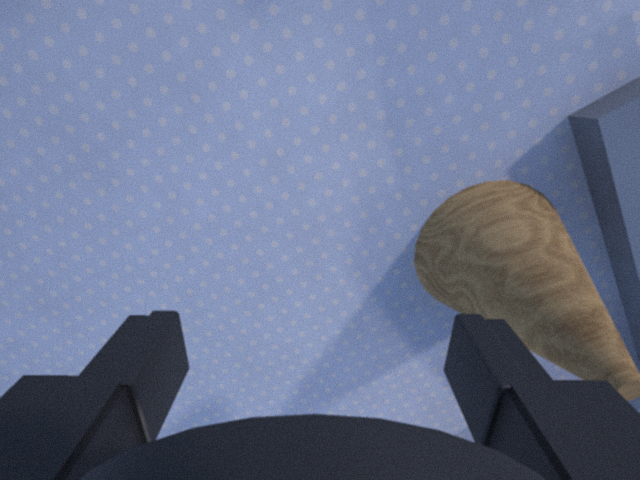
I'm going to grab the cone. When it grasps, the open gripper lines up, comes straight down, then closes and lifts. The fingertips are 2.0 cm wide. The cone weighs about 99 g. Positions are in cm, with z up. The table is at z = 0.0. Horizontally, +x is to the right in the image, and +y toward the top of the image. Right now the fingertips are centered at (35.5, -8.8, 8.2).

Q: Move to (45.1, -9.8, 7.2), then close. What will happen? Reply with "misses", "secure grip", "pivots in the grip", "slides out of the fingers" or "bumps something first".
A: secure grip

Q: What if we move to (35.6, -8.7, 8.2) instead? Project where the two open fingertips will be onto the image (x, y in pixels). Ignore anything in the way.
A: (186, 339) and (450, 341)

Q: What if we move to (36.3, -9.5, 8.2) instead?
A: (214, 360) and (470, 362)

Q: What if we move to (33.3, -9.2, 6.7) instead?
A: (140, 323) and (369, 325)

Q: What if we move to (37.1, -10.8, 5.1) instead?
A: (258, 329) and (452, 331)

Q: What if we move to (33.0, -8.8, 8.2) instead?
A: (103, 340) and (367, 343)

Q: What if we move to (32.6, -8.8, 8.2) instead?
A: (92, 340) and (356, 343)

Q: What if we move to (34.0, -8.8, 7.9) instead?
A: (142, 333) and (398, 335)
